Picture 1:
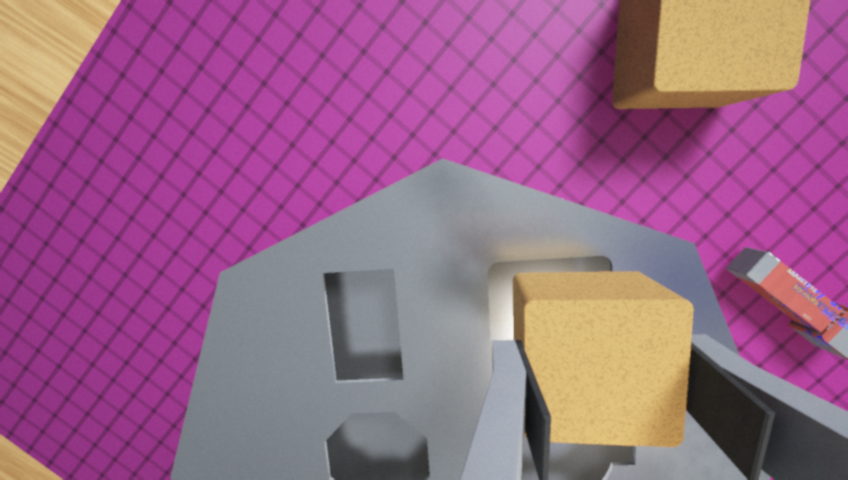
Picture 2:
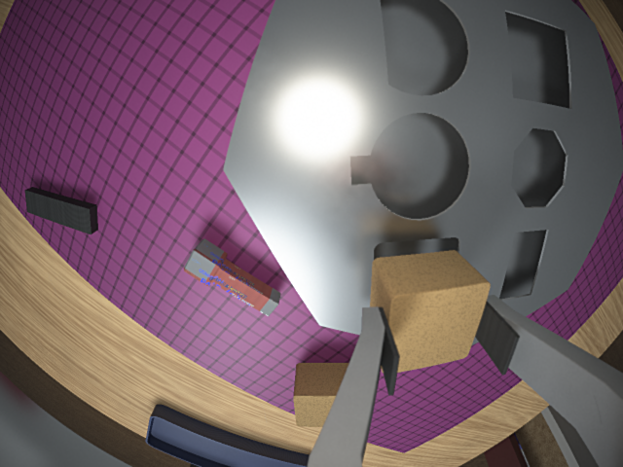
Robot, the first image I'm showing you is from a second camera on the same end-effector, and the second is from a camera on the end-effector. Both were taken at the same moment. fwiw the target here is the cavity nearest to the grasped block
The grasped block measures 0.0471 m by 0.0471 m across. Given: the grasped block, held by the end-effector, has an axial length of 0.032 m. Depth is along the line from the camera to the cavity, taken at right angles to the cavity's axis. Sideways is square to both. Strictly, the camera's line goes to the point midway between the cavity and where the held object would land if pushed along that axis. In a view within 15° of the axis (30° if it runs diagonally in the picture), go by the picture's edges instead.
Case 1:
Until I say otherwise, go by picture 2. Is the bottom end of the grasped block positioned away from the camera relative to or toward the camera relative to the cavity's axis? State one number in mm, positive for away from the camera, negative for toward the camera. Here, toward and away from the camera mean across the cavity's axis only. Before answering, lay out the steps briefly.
Picture 2: leading end at (412, 293), cavity at (415, 280)
Picture 1: leading end at (575, 331), cavity at (550, 317)
Let g be the gap along the axis, d the offset away from picture 2's camera, and s the offset to the right in picture 2
s ≈ -4.8 mm
In picture 2 it looks 5.4 mm out along the axis: 0.6 g + 0.8 d + 0.02 s = 5.4
In picture 1 it looks 9.2 mm out along the axis: 0.44 g - 0.89 d - 0.11 s = 9.2
Solving: g = 13.4 mm, d = -3.1 mm
Answer: -3.1
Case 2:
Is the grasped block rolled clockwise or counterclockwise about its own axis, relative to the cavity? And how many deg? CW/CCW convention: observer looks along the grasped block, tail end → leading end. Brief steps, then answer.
Across its leading end, its midline runs from (370, 298) to (451, 287)
Matched to the cavity, that would run from (370, 299) to (451, 286)
So it's rolled about 1° clockwise
Answer: clockwise, 1°
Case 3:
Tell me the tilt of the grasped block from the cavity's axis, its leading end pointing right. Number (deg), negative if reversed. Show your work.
Leading end at (412, 293)
30 mm back along its center line: (434, 329)
If it were straight, that would be at (429, 330)
The difference has a component of 4.8 px right
At about 2.22 px/mm, that's 4.8 / 2.22 = 2.2 mm
Its tail end leans asin(2.2 / 30) = 4° that way, so its leading end points left
Answer: -4
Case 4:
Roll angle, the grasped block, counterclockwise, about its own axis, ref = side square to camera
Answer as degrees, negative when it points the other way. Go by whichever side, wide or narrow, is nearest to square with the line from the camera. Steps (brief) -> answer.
Across its leading end, its midline runs from (370, 298) to (451, 287)
Square to the camera, that would run from (375, 316) to (449, 268)
So it's rolled about 32° clockwise
Answer: -32
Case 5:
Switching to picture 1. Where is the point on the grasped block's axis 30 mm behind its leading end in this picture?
(601, 371)
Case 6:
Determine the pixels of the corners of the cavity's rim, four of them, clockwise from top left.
(487, 262), (612, 255), (611, 370), (492, 376)
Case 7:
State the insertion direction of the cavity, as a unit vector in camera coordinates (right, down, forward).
[0.04, -0.16, 0.99]
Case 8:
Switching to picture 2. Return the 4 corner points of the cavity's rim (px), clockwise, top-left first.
(373, 243), (461, 236), (448, 309), (371, 318)
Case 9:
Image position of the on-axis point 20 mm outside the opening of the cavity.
(426, 300)
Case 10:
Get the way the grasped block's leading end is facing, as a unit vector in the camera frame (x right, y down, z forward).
[-0.05, -0.38, 0.92]
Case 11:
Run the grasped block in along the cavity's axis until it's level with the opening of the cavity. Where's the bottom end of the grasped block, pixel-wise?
(406, 280)
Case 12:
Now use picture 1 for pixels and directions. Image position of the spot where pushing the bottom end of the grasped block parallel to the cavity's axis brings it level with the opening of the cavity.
(564, 318)
